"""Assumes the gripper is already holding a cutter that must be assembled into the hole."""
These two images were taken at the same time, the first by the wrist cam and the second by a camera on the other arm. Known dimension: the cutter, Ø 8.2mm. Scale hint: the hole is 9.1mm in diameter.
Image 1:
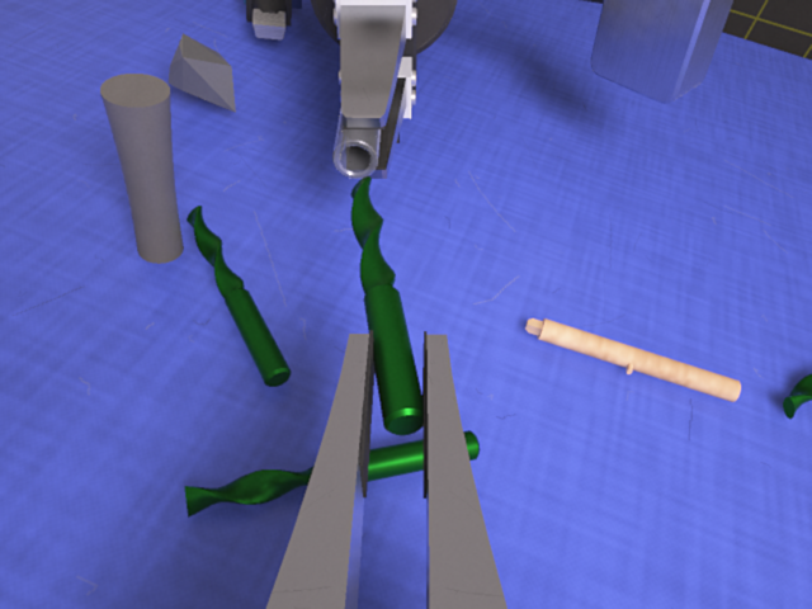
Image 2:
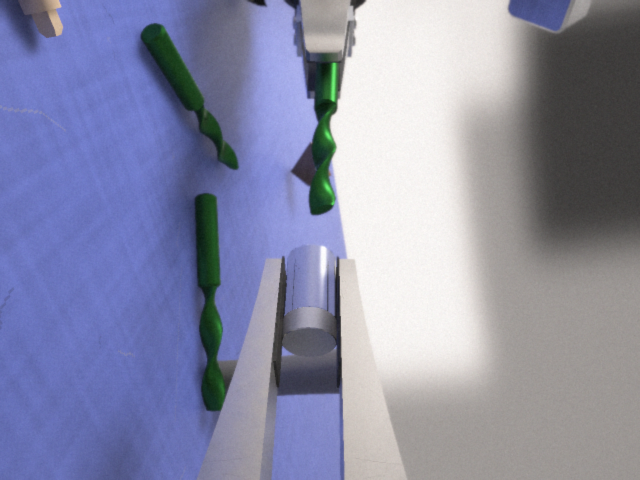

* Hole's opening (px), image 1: x=355, y=160
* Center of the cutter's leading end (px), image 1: x=361, y=187
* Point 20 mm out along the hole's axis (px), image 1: x=349, y=203
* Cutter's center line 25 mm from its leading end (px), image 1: x=372, y=247
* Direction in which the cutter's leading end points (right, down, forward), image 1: [-0.16, -0.70, 0.69]
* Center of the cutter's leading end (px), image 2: x=321, y=210
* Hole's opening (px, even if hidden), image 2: x=311, y=259
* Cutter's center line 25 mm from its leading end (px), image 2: x=324, y=146
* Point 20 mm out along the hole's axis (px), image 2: x=313, y=209
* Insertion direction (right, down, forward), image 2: [-0.01, 0.73, -0.68]
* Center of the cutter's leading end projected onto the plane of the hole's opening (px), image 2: x=321, y=252
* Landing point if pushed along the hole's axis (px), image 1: x=365, y=152
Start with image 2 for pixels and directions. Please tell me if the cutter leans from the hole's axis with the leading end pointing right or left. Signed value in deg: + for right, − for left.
-1
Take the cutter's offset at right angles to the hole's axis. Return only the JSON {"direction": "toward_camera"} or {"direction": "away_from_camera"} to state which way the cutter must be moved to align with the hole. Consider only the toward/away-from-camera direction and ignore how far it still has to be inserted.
{"direction": "away_from_camera"}
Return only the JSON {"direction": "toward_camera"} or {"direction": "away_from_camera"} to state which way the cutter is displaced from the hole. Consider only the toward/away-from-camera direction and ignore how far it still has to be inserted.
{"direction": "toward_camera"}
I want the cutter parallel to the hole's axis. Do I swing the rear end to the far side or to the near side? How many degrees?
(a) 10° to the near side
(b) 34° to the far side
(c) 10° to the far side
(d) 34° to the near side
c
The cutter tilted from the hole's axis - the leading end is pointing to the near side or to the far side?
Far side
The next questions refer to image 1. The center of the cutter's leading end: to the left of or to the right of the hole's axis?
Right
